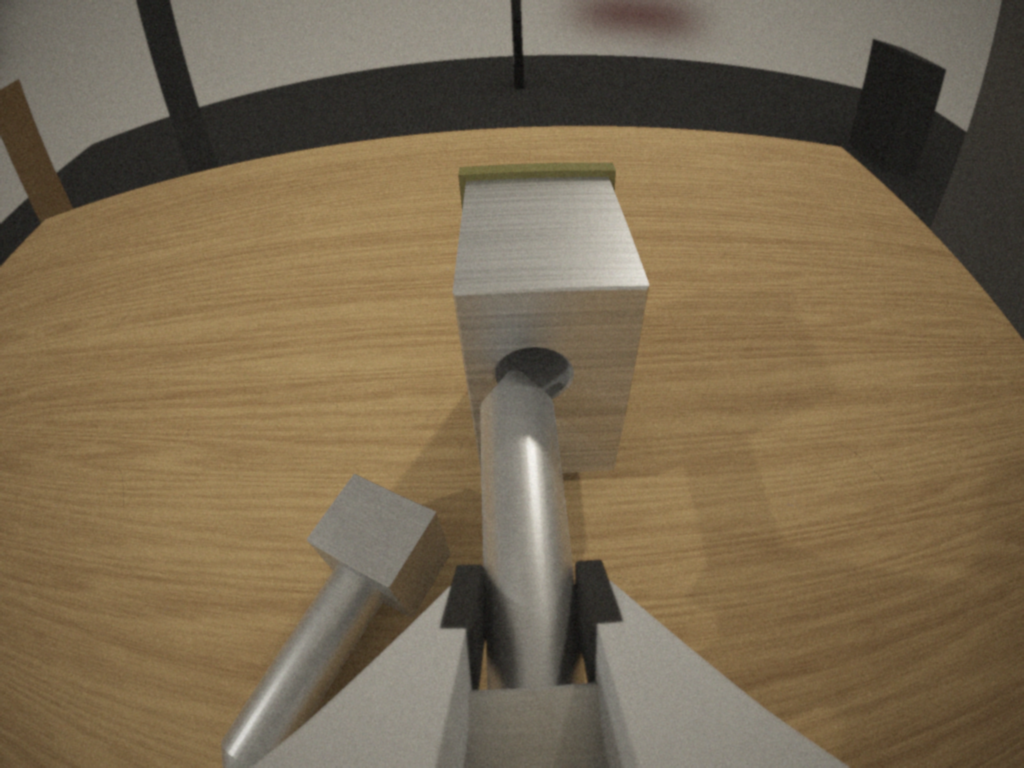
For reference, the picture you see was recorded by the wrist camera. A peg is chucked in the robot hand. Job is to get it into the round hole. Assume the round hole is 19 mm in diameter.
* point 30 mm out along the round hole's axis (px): (539, 480)
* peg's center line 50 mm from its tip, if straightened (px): (519, 568)
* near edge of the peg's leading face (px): (514, 370)
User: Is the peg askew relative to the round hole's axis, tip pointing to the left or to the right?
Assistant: left
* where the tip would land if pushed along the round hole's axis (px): (514, 375)
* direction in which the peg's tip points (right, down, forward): [-0.05, -0.76, 0.65]
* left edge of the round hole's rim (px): (495, 378)
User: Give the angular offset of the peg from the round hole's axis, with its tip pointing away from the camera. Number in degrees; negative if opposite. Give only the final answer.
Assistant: -1
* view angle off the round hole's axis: 47 degrees
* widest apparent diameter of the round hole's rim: 76 px
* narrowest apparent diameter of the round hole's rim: 52 px
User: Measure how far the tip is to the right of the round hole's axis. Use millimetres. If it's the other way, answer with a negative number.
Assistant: -4.5
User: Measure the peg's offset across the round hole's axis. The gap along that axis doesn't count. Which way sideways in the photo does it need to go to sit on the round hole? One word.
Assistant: right
